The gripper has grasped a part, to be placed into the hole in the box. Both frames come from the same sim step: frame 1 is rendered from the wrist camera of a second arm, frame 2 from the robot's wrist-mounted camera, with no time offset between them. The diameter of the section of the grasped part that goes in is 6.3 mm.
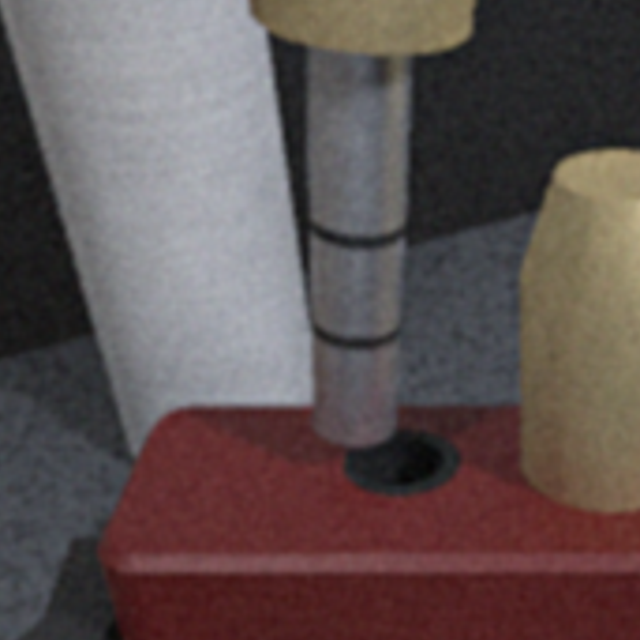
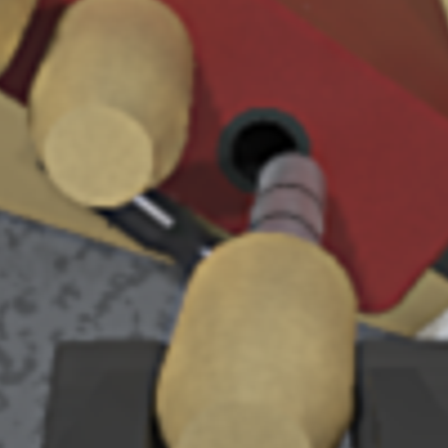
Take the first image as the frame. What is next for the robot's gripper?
Tilt the part's rear end 6° left and 2° farther from the camera, pivoting on its tip. Move the part 3.5 mm right and 0.6 mm closer to the camera. Then push it straight in.
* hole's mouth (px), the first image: (402, 462)
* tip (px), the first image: (354, 432)
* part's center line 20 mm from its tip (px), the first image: (358, 178)
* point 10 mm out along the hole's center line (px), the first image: (392, 347)
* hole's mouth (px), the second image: (264, 152)
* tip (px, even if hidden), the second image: (293, 183)
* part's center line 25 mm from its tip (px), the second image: (275, 287)
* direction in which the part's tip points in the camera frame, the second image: [0.06, -0.47, 0.88]
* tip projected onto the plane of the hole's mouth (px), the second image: (293, 172)
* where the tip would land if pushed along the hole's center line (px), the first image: (357, 461)
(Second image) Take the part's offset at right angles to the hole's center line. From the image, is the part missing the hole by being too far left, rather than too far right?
No
